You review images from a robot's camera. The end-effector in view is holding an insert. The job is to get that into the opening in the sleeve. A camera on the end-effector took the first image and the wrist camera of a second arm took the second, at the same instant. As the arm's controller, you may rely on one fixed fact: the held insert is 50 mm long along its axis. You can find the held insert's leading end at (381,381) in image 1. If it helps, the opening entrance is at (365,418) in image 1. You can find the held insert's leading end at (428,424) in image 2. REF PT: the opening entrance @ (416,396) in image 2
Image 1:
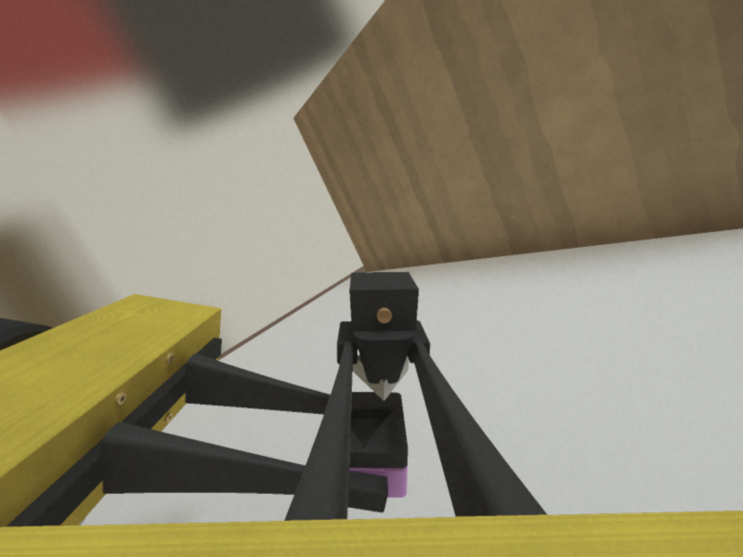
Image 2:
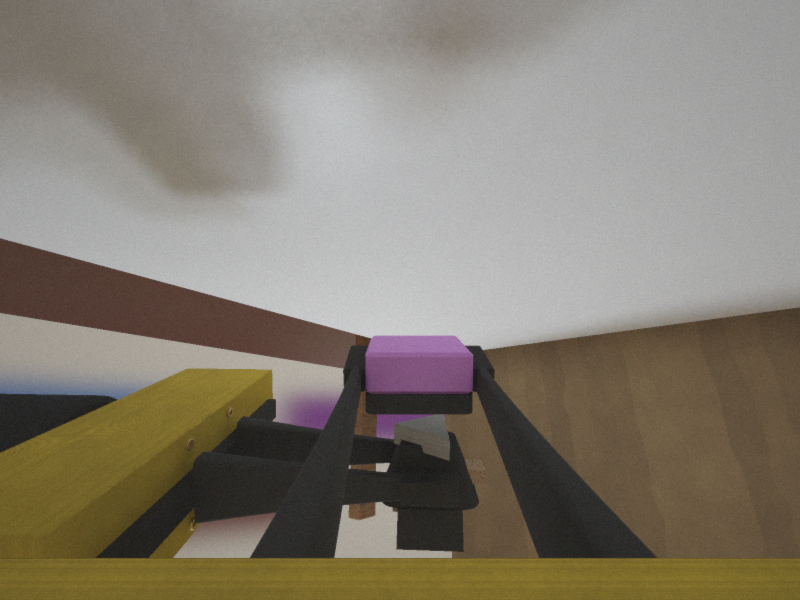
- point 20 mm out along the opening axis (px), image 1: (364,380)
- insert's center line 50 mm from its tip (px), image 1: (381,281)
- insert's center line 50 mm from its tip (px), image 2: (428,526)
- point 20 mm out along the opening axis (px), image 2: (416,440)
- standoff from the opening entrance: 0.0159 m
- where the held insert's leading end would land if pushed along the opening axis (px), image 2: (429,390)
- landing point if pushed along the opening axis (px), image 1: (381,409)
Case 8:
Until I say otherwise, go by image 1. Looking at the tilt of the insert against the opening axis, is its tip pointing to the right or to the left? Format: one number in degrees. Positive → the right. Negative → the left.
0
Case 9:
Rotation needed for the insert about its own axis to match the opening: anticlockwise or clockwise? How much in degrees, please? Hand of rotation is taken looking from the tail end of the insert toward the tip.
clockwise, 3°
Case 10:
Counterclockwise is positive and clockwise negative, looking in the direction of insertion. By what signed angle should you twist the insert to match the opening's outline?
-3°
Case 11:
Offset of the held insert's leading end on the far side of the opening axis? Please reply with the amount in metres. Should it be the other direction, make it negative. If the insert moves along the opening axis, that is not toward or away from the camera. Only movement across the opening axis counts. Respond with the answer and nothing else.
+0.0063
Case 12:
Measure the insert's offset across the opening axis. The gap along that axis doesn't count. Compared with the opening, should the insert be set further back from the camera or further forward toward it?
Further forward
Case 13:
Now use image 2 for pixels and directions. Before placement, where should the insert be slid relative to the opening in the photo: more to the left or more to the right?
It should be slid more to the left.
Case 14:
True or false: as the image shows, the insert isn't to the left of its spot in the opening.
True
